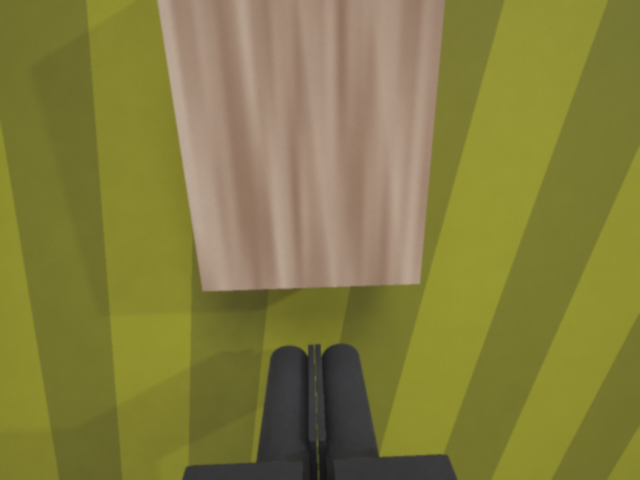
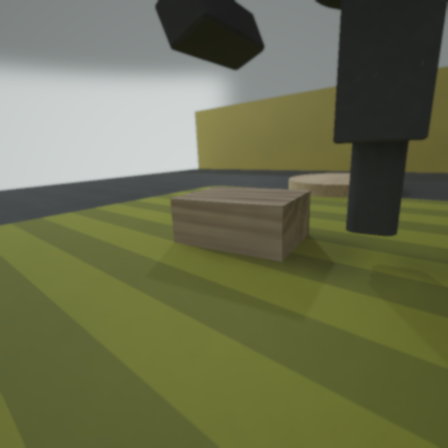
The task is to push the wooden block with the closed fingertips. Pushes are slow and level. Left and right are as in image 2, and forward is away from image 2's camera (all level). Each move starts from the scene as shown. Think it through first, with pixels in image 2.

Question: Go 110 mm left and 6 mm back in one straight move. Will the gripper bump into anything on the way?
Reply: Path of the gripper's tip: [371, 227] to [148, 240]
Height above the table: 15 mm to 15 mm
After 33 mm, a finger hits the wooden block at [287, 227].
Answer: Yes

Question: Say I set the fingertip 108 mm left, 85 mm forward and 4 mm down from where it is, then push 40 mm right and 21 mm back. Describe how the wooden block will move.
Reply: Center of mass: [242, 216]
Path: [181, 209] to [231, 212]
Looking along the push, its line passes 20 mm left of the center of mass.
Pushing on the left turns it clockwise.
Answer: It slides, and turns clockwise by about 15° (seen from above).

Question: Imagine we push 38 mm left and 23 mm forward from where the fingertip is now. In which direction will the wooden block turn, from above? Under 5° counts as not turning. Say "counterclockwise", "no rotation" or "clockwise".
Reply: Center of mass: [242, 216]
Path: [371, 227] to [285, 219]
The line of the push goes through the center of mass.
That leaves almost no lever to turn it.
Answer: no rotation

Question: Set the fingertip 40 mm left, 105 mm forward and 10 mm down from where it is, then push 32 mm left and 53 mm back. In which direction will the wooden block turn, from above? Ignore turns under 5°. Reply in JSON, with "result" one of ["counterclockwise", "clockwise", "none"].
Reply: Center of mass: [242, 216]
Path: [263, 207] to [227, 224]
Looking along the push, its line passes 16 mm right of the center of mass.
Pushing on the right turns it counterclockwise.
Answer: {"result": "counterclockwise"}

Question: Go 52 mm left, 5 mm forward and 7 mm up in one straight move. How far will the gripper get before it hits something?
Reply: Path of the gripper's tip: [371, 227] to [266, 216]
Height above the table: 15 mm to 22 mm
After 31 mm, a finger hits the wooden block at [290, 217].
Answer: About 31 mm

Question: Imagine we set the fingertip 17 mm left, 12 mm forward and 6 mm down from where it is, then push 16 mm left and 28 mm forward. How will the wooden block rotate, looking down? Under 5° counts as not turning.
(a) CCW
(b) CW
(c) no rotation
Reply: Center of mass: [242, 216]
Path: [327, 233] to [287, 221]
Looking along the push, its line passes 27 mm right of the center of mass.
Pushing on the right turns it counterclockwise.
Answer: a
